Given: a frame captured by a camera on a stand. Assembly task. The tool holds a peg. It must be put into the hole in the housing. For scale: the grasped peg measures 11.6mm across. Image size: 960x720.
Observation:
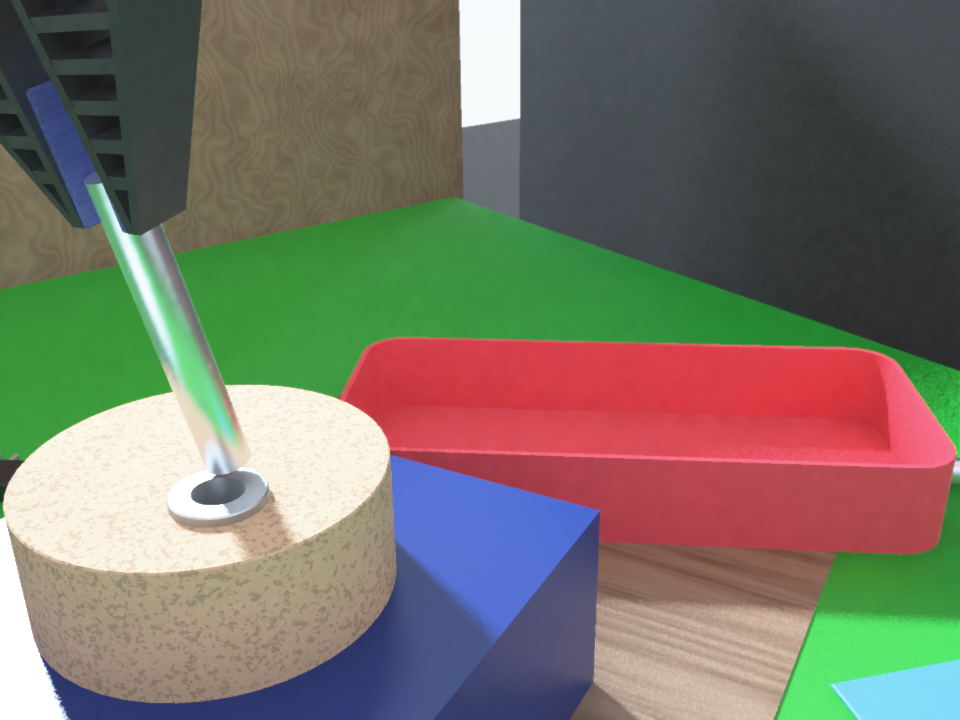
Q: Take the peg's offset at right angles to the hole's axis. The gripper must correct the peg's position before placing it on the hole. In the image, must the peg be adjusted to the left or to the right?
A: To the left

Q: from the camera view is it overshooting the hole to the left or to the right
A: to the right

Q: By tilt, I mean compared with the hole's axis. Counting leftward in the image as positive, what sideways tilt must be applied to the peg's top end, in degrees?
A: -12°

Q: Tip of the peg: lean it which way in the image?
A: Left

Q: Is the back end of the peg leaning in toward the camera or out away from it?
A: toward

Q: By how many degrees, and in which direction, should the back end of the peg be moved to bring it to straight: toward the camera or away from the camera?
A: 4°, away from the camera

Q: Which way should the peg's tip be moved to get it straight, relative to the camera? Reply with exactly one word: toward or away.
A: toward

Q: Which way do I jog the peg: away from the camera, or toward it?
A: toward

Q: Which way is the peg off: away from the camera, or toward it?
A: away
